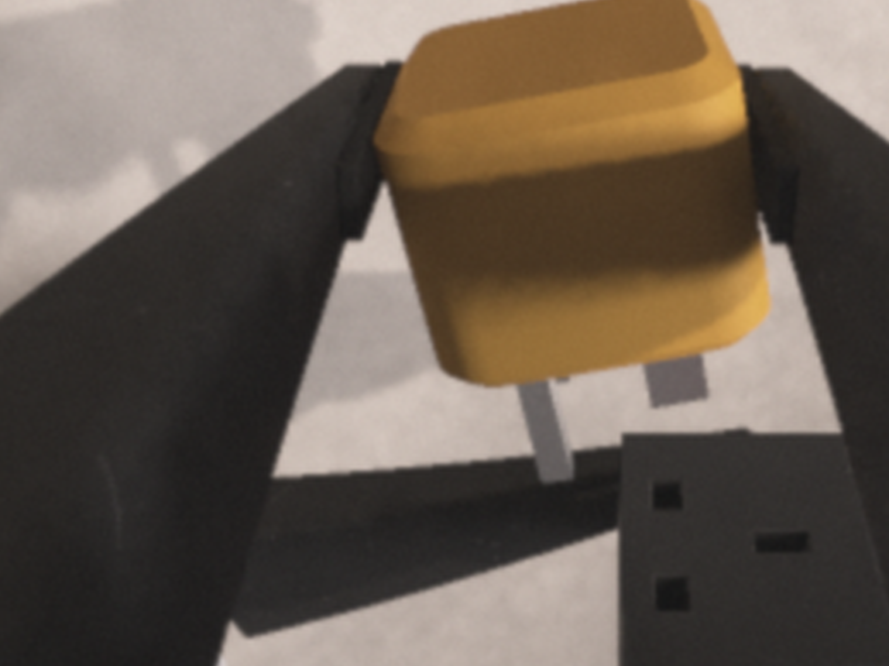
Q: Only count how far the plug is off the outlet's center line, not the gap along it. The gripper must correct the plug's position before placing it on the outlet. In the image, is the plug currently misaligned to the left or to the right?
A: To the left

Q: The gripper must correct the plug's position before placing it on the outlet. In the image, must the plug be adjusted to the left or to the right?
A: To the right

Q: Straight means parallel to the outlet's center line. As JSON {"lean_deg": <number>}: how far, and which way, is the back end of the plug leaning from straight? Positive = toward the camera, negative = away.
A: {"lean_deg": 2}

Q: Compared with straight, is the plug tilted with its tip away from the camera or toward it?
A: It's tilted with its tip away from the camera.

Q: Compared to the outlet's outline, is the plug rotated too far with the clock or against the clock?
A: against

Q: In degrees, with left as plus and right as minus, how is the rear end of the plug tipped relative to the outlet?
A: +11°

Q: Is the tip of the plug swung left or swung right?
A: It's swung right.
